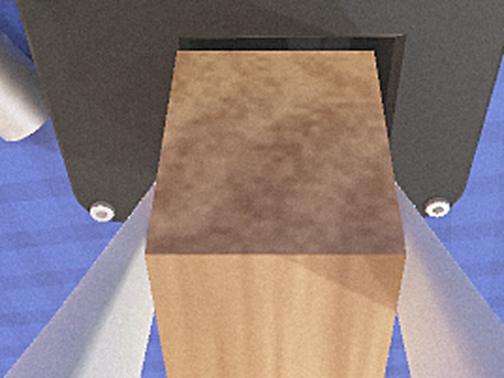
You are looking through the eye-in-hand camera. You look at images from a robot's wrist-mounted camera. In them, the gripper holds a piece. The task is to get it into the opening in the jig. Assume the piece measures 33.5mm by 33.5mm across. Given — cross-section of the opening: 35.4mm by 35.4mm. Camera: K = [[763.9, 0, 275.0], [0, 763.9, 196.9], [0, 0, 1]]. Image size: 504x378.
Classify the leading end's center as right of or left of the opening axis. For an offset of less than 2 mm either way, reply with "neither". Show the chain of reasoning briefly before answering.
Leading end at (275, 127), opening at (290, 119)
Gap along the axis ≈ 1.7 mm
Pushed straight in, it lands at (275, 120)
Its miss has a component of 15.6 px left
Scale that way ≈ 5.34 px/mm
Offset = 15.6 / 5.34 = 2.9 mm
Answer: Left

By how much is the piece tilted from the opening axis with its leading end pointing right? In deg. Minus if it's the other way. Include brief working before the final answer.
Leading end at (275, 127)
30 mm back along its center line: (275, 248)
If it were straight, that would be at (278, 257)
The difference has a component of 2.9 px left
At about 6.28 px/mm, that's 2.9 / 6.28 = 0.5 mm
Its back end leans asin(0.5 / 30) = 1° that way, so its leading end points right
Answer: 1

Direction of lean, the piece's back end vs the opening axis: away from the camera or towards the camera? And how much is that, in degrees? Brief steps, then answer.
If it were straight, the piece would be seen about 44° from end-on
It's seen about 39° from end-on
Its back end leans 44 - 39 = 5° towards the camera, so its leading end points away from the camera
Answer: Towards, 5 deg
